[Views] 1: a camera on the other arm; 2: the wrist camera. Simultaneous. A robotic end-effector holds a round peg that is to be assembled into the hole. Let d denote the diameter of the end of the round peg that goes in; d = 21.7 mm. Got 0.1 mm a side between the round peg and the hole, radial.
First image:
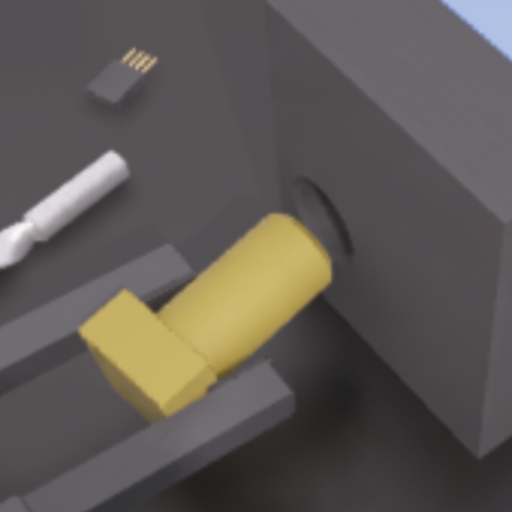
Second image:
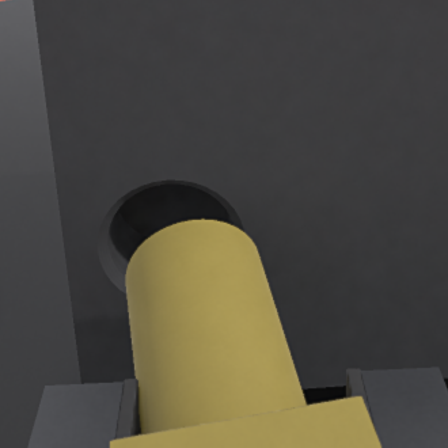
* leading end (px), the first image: [305, 243]
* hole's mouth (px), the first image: [322, 221]
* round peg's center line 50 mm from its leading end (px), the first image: [149, 383]
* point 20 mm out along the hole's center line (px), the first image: [255, 262]
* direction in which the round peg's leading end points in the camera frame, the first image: [0.68, -0.65, 0.34]
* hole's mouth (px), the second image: [171, 245]
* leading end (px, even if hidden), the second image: [191, 265]
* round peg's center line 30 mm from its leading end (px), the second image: [225, 423]
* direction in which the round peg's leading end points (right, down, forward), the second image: [-0.19, -0.45, 0.87]
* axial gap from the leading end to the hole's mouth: 0.75 cm
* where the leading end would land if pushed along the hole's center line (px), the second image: [191, 239]
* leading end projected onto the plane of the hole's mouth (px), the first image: [330, 227]
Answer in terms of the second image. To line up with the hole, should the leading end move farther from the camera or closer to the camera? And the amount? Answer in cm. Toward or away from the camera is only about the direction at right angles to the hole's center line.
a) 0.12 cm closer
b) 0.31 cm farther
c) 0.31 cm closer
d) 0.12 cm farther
d
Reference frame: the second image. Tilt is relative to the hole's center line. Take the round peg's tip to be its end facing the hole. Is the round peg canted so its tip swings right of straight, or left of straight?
Left
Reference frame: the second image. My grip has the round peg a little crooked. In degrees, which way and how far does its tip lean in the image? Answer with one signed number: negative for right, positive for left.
7°
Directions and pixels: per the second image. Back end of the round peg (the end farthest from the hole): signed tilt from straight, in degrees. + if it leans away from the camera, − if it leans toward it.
8°
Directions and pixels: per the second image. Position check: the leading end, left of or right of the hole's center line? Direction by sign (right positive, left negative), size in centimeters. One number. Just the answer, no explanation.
0.33
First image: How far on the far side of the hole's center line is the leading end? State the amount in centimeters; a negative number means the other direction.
-0.27
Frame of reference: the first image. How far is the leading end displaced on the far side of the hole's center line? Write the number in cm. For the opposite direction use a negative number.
-0.27
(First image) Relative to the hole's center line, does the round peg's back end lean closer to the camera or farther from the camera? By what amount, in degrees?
farther, 3°
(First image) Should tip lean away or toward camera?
away
